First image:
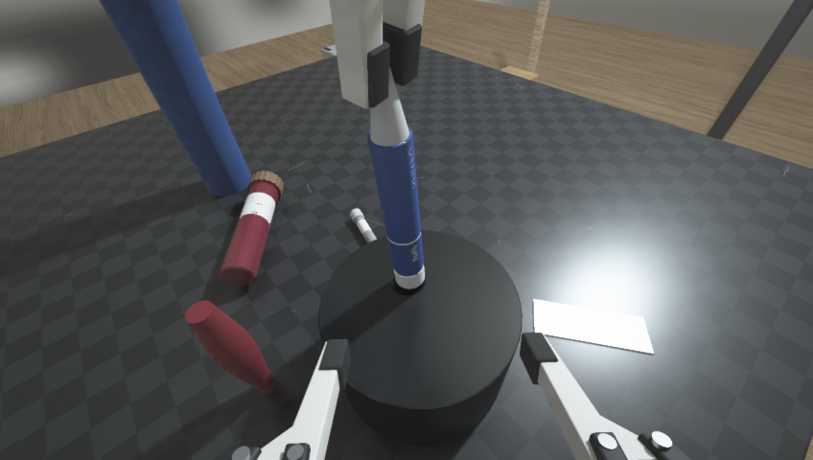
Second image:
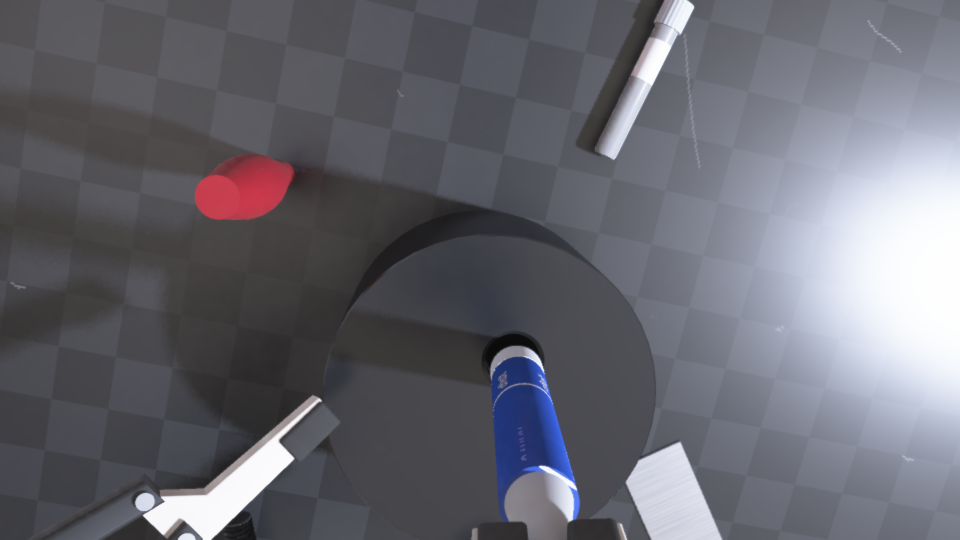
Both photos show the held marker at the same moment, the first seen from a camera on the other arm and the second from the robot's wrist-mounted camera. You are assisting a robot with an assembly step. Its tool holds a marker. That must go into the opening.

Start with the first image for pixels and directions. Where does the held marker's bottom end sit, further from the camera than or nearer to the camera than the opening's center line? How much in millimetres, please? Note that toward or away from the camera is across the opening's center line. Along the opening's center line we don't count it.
Nearer, 1 mm
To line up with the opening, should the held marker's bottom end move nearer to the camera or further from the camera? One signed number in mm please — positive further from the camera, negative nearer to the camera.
1
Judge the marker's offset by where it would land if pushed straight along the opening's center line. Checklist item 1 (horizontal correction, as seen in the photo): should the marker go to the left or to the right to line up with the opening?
Left
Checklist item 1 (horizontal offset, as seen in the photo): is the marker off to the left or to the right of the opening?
Right
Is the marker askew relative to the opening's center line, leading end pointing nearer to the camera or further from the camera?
Further
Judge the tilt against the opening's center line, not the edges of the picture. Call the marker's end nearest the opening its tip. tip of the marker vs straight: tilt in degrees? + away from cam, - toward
+2°
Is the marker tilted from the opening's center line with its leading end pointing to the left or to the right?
Right
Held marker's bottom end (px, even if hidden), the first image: (410, 277)
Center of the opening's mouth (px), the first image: (407, 280)
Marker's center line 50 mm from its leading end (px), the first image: (401, 213)
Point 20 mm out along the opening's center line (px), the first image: (405, 257)
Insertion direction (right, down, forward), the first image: [0.05, 0.70, 0.71]
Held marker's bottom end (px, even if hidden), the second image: (516, 370)
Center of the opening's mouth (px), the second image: (513, 361)
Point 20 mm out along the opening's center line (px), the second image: (519, 381)
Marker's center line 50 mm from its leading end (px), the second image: (526, 430)
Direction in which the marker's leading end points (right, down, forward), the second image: [-0.01, -0.18, 0.98]
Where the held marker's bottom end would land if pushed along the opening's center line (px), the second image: (515, 366)
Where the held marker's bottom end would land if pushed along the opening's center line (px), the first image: (410, 281)
